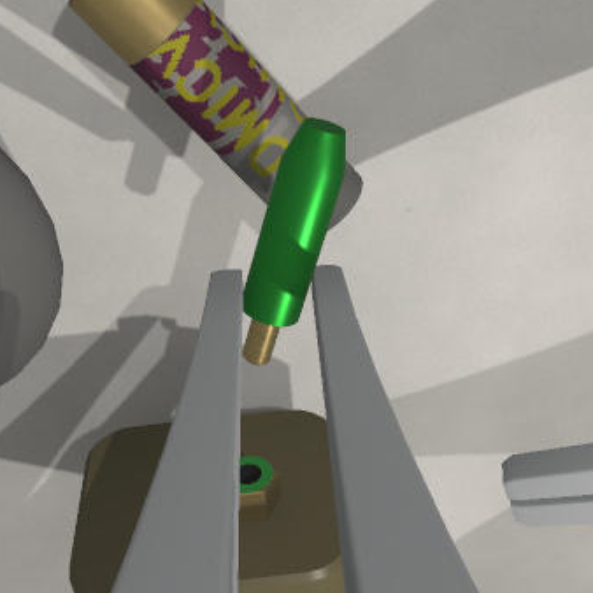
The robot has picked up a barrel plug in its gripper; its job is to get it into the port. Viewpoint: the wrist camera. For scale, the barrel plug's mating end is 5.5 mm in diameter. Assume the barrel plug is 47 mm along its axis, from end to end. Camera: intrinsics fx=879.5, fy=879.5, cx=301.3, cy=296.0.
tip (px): (255, 359)
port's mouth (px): (247, 474)
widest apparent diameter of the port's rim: 28 px
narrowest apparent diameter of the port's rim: 20 px
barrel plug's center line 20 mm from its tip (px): (282, 267)
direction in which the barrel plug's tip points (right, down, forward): [-0.27, 0.86, 0.44]
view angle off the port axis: 45.1°
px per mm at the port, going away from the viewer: 3.4
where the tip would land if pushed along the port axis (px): (268, 477)
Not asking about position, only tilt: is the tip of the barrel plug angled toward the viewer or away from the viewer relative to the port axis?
toward
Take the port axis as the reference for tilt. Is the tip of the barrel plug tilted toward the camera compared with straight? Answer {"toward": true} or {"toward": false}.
{"toward": true}
